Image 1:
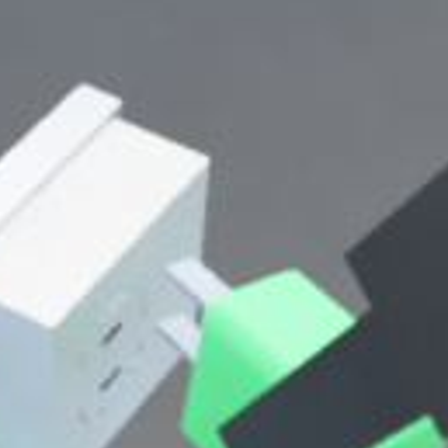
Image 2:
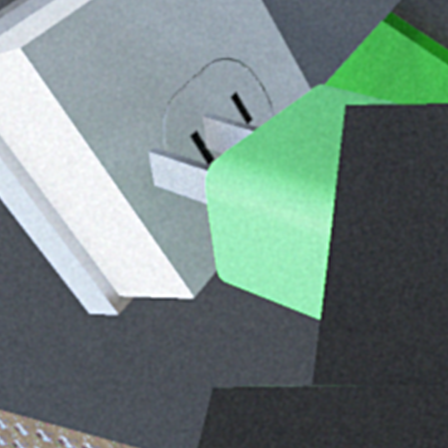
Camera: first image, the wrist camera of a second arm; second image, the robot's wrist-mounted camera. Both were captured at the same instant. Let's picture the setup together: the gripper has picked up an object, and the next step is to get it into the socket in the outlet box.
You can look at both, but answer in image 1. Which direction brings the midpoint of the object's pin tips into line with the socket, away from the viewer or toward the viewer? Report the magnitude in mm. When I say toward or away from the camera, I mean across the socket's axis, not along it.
Away, 8.4 mm
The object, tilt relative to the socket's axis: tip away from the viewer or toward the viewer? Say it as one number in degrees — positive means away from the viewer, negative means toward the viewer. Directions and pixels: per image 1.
16.3
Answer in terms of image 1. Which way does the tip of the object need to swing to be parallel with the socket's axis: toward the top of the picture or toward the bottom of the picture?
Down
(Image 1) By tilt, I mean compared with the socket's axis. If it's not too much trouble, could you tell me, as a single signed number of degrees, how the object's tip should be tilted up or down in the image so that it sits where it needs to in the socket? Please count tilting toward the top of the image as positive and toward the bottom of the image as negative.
-14.4°
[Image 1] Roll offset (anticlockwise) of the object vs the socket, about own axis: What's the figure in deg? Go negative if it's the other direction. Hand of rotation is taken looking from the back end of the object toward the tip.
-9.6
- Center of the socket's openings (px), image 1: x=111, y=357
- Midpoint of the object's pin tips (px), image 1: x=172, y=293
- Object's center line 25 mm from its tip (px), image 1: x=258, y=371
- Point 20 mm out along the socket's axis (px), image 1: x=199, y=400
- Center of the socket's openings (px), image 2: x=222, y=127
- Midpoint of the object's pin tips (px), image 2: x=180, y=147
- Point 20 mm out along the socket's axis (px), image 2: x=300, y=116
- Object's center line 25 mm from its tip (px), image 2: x=305, y=187
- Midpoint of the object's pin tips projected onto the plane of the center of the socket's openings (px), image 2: x=147, y=151
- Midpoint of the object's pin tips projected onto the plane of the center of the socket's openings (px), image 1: x=132, y=274
